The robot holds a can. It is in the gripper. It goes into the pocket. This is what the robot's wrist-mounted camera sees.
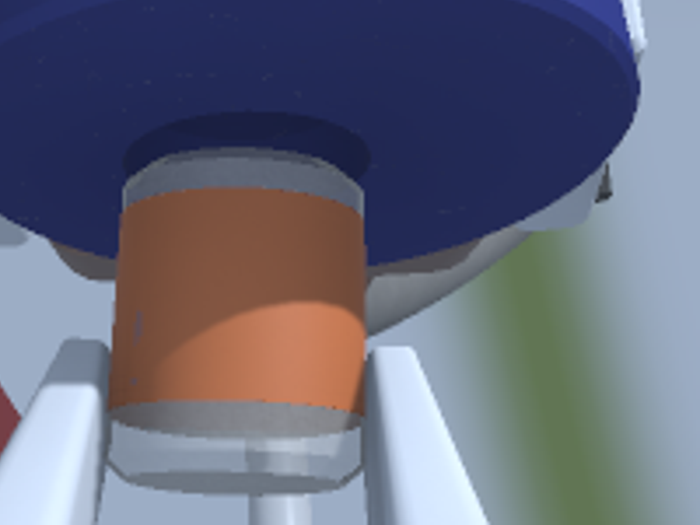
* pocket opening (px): (246, 165)
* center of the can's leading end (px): (243, 182)
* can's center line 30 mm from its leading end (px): (235, 434)
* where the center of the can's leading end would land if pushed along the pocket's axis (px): (243, 166)

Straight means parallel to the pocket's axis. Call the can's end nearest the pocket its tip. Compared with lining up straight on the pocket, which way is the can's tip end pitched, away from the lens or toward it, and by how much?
Toward the lens, 5°

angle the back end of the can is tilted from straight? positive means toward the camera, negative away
-5°

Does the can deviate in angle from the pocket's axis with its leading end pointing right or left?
right
